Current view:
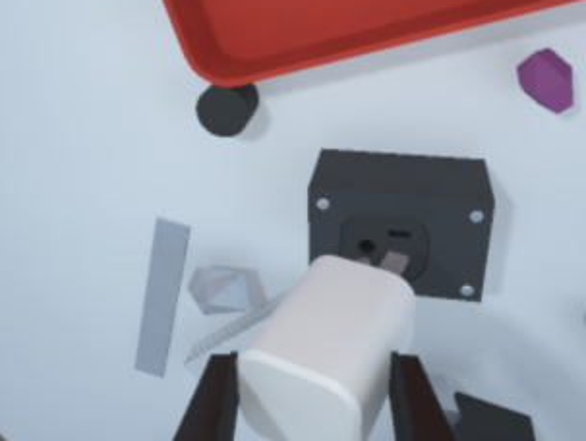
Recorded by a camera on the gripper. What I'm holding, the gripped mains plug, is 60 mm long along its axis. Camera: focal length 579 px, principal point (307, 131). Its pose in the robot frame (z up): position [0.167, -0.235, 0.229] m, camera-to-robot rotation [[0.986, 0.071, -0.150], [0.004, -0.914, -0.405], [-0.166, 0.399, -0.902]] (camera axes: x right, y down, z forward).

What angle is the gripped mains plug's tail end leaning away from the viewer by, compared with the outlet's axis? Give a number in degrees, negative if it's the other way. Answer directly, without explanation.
0.6
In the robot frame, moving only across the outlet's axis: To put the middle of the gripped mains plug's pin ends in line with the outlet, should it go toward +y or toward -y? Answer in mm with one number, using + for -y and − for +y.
8.0
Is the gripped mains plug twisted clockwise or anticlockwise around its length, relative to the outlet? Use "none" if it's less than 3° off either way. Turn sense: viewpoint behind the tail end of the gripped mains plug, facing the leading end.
none
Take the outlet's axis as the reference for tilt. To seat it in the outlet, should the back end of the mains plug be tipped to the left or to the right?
right
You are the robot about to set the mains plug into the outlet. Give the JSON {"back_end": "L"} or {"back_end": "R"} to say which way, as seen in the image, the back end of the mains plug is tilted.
{"back_end": "L"}
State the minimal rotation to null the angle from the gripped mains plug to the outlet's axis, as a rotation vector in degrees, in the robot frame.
[0, 17, 0]
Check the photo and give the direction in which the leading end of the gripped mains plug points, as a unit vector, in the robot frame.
[0.29, 0.01, -0.96]
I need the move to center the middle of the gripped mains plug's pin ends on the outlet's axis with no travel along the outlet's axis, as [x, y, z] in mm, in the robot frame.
[-0.2, -8.0, 0.0]
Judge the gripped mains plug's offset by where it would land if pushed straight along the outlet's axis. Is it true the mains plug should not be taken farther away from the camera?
No
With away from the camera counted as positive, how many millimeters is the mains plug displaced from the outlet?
-8.0 mm
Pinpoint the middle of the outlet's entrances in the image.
(383, 248)
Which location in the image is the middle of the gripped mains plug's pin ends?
(382, 267)
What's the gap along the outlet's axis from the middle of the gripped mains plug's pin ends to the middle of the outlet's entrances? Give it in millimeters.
21.7 mm
